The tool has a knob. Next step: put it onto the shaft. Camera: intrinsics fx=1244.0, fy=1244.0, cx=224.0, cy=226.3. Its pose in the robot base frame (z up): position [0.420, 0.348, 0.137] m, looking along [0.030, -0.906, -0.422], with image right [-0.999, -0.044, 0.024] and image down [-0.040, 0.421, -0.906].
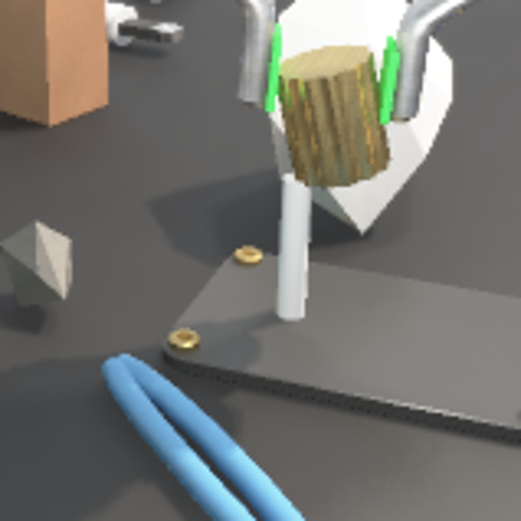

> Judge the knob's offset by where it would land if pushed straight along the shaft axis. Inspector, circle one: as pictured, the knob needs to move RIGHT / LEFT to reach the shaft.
Left
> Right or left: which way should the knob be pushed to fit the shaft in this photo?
It should be pushed to the left.
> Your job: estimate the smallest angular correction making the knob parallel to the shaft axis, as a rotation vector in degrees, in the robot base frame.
[0, -13, 0]
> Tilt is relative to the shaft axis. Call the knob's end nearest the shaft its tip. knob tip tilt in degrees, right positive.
13.4
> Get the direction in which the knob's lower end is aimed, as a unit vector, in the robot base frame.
[-0.23, 0.00, -0.97]
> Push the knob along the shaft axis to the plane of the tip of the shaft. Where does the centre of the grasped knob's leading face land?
[341, 180]
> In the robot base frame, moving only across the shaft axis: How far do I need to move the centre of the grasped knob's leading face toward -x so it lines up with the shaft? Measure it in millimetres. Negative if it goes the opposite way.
-9
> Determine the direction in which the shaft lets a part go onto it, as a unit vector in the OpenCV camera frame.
[-0.02, 0.91, 0.42]
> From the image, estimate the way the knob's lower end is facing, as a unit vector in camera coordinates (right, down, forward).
[0.21, 0.89, 0.41]
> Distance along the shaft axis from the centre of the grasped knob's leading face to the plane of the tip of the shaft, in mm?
3 mm
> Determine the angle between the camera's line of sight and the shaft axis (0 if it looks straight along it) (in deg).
67.4
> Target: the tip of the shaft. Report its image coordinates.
[297, 178]
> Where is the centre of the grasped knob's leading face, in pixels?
[342, 167]
